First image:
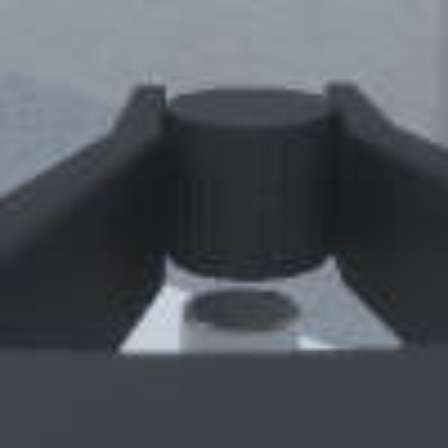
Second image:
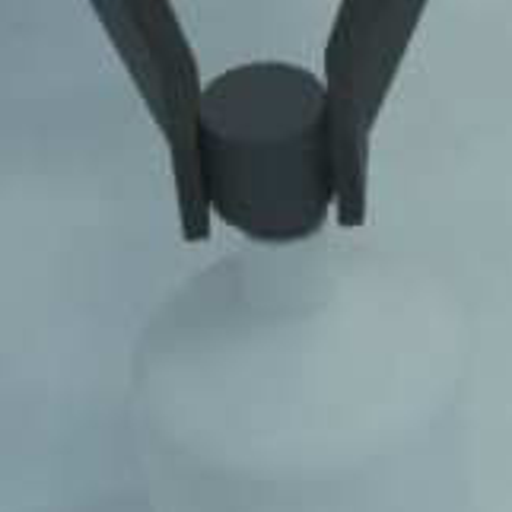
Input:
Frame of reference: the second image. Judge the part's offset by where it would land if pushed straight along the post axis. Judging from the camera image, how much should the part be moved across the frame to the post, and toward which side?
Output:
1.0 mm toward the right

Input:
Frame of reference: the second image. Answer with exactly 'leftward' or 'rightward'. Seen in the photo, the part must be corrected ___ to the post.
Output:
rightward

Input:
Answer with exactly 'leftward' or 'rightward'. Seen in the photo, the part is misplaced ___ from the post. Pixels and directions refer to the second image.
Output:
leftward

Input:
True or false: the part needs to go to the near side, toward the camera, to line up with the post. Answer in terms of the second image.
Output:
False

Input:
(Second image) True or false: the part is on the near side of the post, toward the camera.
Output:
True

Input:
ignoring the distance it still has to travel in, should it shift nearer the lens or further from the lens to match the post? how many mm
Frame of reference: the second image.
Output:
further from the lens, 2.3 mm
